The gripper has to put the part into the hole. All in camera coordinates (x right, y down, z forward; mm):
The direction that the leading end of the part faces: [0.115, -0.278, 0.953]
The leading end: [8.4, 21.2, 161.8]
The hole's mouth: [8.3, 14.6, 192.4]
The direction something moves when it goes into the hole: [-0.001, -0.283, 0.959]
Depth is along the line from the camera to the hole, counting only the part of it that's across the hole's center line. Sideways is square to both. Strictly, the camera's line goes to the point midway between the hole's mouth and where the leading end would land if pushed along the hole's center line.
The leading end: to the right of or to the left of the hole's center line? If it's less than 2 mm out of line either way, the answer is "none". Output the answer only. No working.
none
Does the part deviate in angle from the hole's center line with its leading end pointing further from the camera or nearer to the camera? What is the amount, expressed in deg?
1° further
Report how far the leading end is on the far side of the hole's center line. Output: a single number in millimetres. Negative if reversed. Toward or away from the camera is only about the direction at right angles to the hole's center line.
-2.3
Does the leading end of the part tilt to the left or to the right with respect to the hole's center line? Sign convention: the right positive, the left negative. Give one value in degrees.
7
